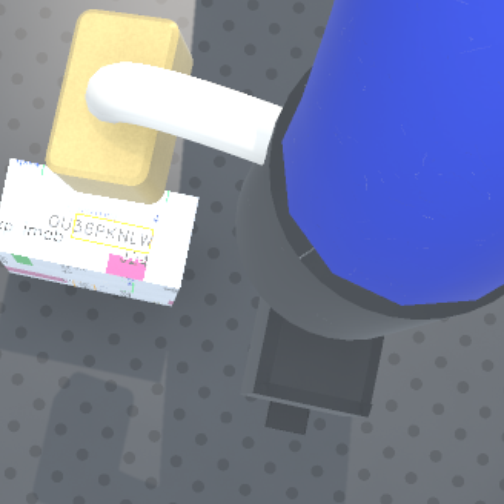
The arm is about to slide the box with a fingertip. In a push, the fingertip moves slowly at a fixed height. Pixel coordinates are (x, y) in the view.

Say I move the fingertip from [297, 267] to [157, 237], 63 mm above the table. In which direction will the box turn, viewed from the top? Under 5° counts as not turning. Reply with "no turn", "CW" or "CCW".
no turn
